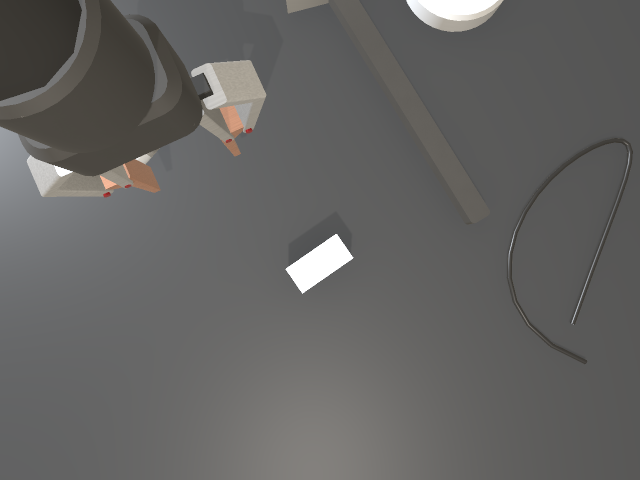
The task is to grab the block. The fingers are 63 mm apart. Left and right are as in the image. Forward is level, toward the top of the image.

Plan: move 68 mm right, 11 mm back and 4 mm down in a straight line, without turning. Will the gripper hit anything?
No.
